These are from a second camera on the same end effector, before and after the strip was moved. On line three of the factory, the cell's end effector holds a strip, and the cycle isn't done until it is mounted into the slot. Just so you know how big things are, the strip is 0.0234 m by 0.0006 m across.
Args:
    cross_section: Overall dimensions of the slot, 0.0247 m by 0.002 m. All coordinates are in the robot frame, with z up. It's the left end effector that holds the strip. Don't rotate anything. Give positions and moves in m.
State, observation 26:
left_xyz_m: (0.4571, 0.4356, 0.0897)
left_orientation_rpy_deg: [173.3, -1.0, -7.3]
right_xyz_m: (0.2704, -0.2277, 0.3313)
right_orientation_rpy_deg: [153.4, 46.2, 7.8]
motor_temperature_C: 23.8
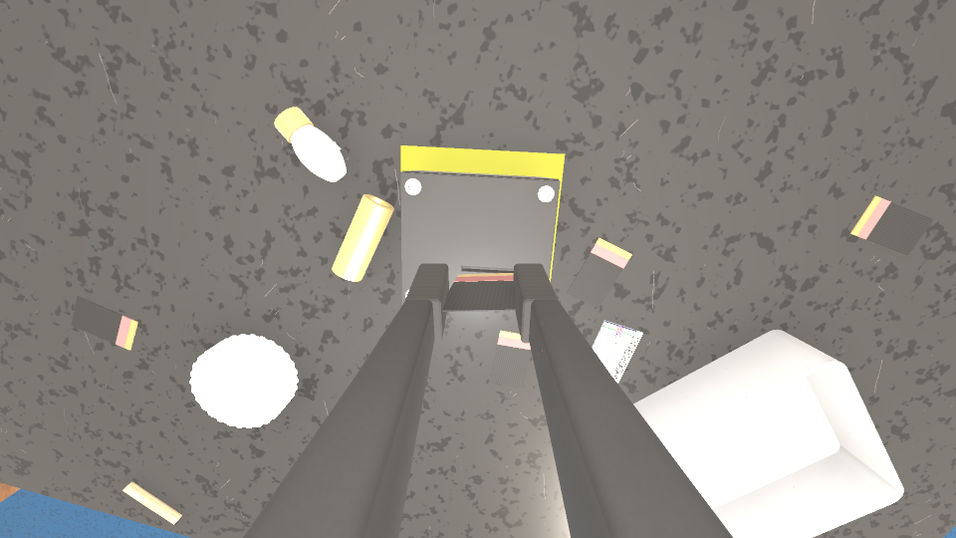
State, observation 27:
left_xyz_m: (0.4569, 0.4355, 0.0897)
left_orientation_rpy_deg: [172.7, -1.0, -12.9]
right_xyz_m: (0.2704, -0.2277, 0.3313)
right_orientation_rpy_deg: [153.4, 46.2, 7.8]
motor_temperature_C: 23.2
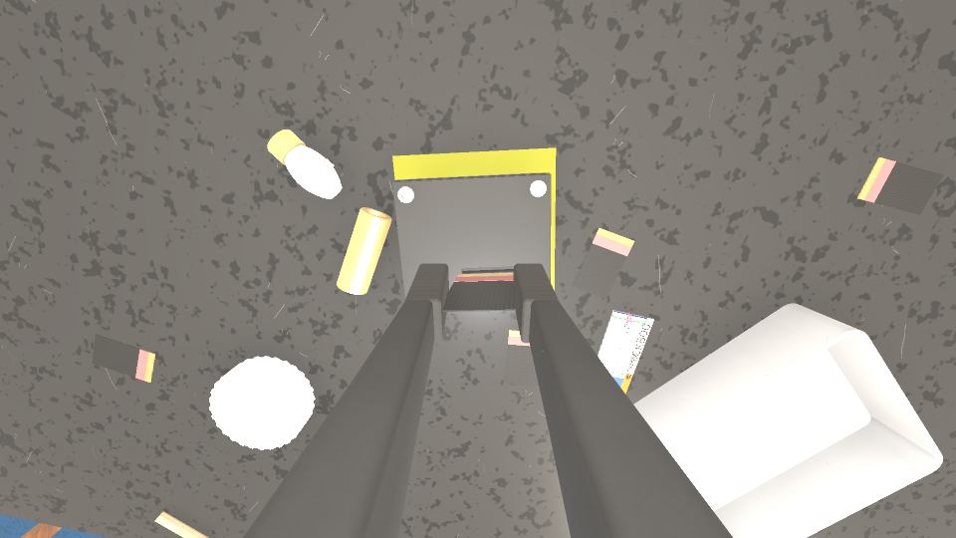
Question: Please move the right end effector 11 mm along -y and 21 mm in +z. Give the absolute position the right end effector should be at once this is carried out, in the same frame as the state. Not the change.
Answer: (0.2704, -0.2387, 0.3523)

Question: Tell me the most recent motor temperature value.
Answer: 23.2 C
